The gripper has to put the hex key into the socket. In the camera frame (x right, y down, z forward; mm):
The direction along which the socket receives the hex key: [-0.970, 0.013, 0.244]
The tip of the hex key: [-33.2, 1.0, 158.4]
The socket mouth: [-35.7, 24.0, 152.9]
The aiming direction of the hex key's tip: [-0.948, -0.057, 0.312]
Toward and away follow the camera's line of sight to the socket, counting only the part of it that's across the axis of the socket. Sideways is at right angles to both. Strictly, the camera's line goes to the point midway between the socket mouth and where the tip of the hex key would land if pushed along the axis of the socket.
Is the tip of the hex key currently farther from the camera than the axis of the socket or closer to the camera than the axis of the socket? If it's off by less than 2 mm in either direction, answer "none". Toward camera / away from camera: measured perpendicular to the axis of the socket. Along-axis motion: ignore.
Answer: Farther
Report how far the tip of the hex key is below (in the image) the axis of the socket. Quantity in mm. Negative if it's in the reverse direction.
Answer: -23.4
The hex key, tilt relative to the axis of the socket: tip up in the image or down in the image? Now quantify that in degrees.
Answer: Up, 4°
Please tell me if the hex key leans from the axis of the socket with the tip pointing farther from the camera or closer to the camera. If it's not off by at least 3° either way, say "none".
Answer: Farther
